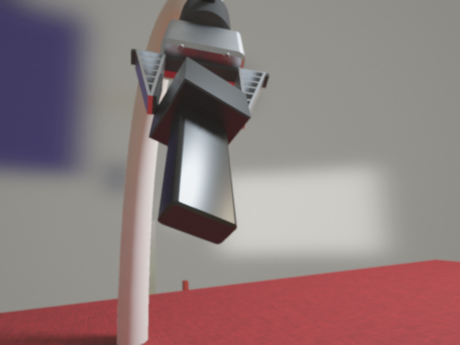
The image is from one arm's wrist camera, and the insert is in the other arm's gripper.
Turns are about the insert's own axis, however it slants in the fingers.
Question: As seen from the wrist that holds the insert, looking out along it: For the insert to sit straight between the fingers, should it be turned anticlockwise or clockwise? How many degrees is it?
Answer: clockwise, 23.1°

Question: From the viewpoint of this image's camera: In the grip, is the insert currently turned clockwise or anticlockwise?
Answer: clockwise

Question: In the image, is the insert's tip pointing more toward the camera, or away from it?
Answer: toward

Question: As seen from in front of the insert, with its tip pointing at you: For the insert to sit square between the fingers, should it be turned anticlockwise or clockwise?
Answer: anticlockwise
